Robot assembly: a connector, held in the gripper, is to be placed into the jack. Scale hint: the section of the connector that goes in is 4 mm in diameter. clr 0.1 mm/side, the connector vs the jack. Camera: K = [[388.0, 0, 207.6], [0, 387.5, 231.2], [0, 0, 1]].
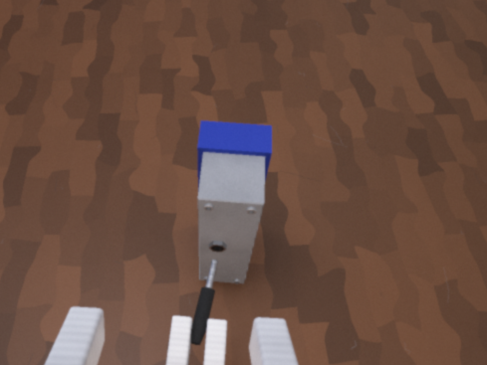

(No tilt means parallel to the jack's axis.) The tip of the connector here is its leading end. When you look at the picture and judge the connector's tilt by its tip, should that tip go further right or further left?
The tip should go further left.
